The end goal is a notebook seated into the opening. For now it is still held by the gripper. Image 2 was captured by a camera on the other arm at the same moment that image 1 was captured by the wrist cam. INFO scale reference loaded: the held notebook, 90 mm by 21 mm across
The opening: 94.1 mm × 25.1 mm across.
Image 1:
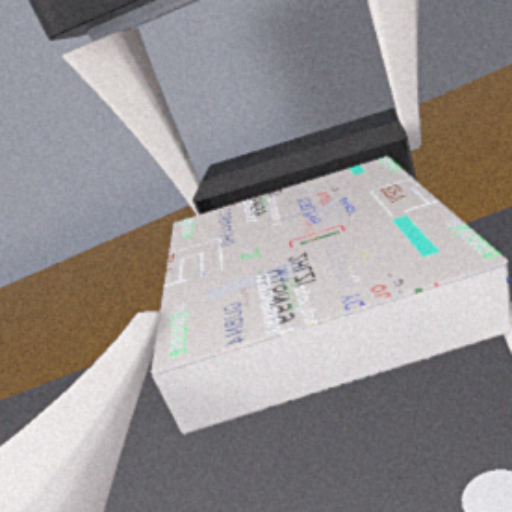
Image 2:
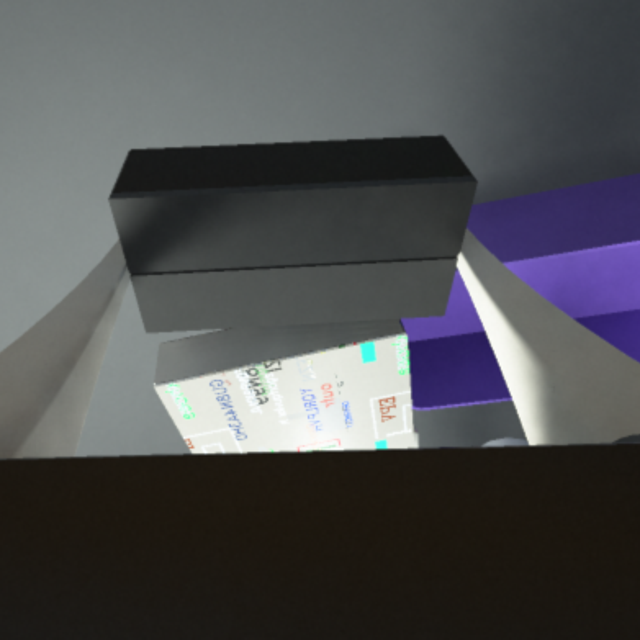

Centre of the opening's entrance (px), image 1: [305, 198]
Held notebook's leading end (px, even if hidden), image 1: [287, 213]
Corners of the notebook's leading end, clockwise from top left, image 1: [175, 223], [386, 157], [395, 203], [193, 267]
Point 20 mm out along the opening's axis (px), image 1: [304, 215]
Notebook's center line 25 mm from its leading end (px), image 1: [296, 235]
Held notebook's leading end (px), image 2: [276, 337]
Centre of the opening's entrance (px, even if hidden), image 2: [293, 295]
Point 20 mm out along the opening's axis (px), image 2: [294, 335]
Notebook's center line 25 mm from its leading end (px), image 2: [289, 380]
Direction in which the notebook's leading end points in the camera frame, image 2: [-0.19, -0.77, -0.61]
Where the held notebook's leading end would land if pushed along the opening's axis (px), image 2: [274, 301]
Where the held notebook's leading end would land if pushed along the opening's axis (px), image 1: [289, 197]

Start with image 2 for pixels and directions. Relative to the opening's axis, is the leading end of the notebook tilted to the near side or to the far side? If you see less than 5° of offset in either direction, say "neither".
neither

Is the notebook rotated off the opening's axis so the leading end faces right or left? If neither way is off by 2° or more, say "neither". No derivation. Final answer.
Left

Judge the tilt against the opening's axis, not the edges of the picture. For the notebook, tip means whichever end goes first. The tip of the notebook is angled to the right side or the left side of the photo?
It is angled to the left side.

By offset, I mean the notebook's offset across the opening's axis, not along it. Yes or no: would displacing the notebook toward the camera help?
No

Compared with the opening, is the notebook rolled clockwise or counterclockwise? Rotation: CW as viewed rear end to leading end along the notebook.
Clockwise

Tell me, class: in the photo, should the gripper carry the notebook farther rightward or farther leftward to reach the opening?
It should carry it farther rightward.

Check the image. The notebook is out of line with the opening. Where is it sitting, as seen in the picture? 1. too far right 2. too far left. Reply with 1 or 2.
2

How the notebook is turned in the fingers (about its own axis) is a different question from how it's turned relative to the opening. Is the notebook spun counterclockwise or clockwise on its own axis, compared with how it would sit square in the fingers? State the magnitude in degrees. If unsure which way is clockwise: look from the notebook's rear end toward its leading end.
Counterclockwise, 13°
